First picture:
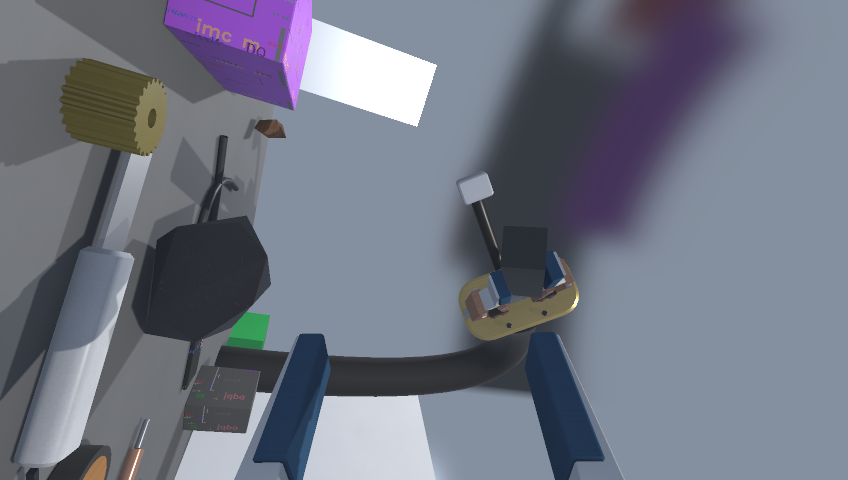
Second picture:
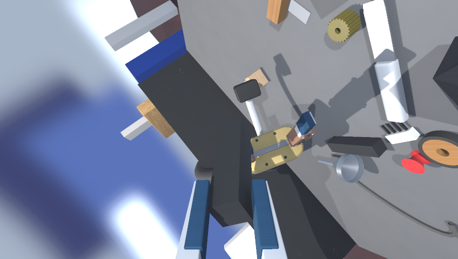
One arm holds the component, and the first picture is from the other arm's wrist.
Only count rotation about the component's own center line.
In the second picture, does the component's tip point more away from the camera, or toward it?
away

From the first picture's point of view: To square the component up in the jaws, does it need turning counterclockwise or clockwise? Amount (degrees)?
counterclockwise, 26°

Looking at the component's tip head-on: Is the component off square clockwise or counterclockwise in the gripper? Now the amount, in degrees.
clockwise, 26°
